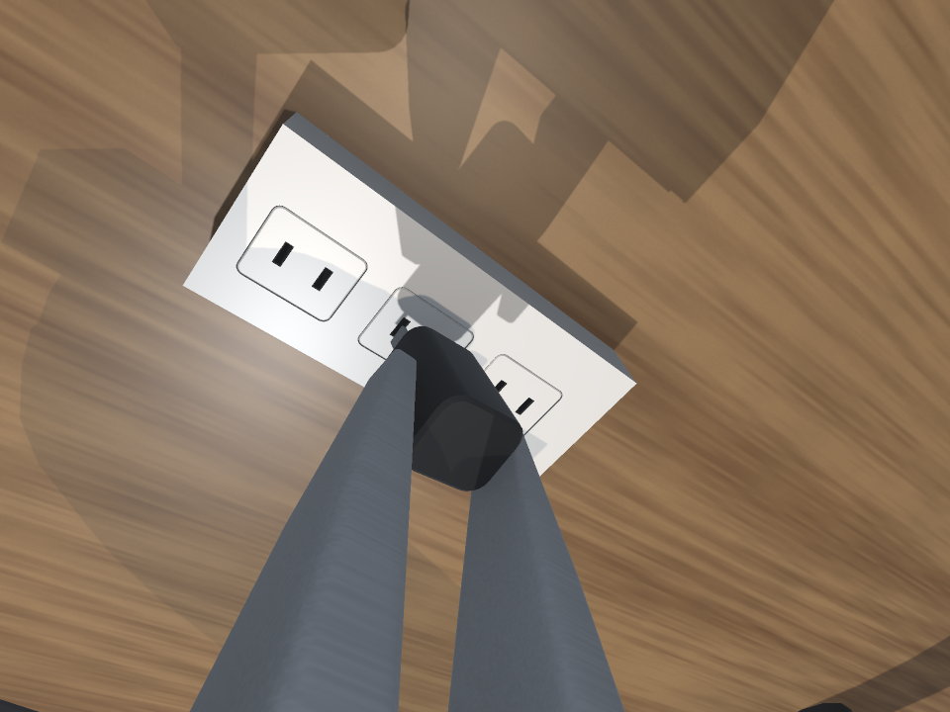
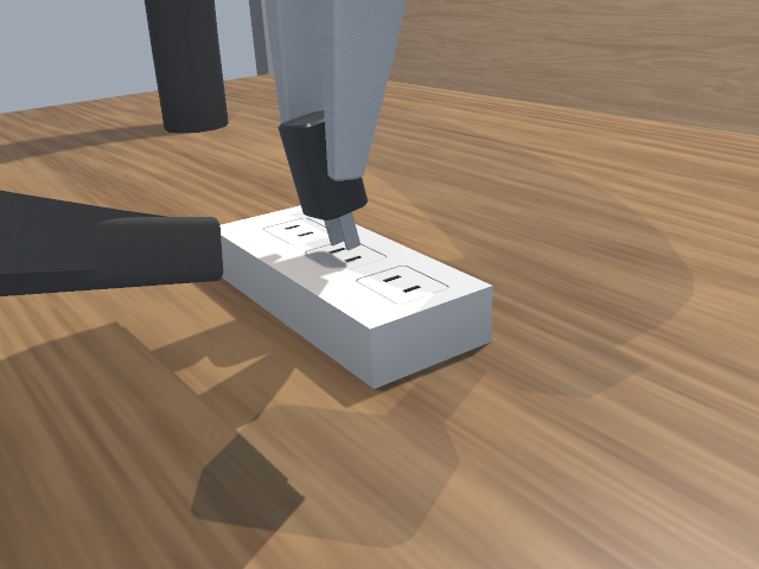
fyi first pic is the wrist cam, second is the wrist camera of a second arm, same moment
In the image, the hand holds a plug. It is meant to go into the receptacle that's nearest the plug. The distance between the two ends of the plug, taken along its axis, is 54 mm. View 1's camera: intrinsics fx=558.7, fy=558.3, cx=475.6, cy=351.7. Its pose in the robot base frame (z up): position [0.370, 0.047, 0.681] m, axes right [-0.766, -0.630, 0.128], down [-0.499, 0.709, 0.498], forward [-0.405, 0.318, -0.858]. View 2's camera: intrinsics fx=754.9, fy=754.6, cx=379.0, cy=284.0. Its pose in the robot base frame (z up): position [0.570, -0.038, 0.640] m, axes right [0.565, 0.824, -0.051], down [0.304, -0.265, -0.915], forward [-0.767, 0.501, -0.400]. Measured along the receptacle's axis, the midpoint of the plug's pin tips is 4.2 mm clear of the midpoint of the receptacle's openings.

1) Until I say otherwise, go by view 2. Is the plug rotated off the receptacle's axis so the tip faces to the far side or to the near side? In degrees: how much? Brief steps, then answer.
If it were straight, the plug would be seen about 70° from end-on
It's seen about 72° from end-on
Its rear end leans 72 - 70 = 2° to the far side, so its tip points to the near side
=> 2 degrees to the near side

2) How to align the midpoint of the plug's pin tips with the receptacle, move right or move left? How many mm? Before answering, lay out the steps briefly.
Tip at (345, 245), receptacle at (345, 254)
Gap along the axis ≈ 4.2 mm
Pushed straight in, it lands at (346, 255)
Its miss has a component of 1.3 px right
Scale that way ≈ 2.39 px/mm
Offset = 1.3 / 2.39 = 0.5 mm
=> 0.5 mm left

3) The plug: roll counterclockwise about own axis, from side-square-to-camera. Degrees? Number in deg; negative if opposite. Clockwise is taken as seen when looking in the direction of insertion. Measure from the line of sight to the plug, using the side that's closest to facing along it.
27

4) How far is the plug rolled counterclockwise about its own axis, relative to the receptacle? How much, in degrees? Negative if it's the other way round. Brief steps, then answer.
Across its tip, its midline runs from (339, 248) to (352, 242)
Matched to the receptacle, that would run from (339, 248) to (352, 242)
So it's rolled about 0°
=> 0

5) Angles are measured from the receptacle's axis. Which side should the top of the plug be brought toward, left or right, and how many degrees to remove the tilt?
Right, 11°

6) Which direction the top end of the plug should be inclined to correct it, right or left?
It should be inclined to the right.

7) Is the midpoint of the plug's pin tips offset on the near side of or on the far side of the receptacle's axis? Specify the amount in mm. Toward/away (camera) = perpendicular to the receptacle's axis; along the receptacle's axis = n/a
0.8 mm to the near side

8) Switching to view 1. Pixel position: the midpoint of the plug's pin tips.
(414, 343)

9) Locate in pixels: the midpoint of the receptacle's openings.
(416, 338)

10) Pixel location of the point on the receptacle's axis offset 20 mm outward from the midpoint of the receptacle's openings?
(419, 372)

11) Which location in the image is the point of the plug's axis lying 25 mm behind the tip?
(434, 384)

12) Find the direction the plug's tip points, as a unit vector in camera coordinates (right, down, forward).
[-0.31, -0.45, 0.84]

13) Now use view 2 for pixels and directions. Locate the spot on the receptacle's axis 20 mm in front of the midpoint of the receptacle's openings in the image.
(341, 208)

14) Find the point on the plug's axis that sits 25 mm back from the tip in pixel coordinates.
(330, 188)

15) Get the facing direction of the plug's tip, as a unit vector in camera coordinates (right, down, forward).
[0.24, 0.90, 0.37]

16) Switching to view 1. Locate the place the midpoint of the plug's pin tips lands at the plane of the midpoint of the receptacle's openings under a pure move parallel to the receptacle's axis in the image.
(414, 337)
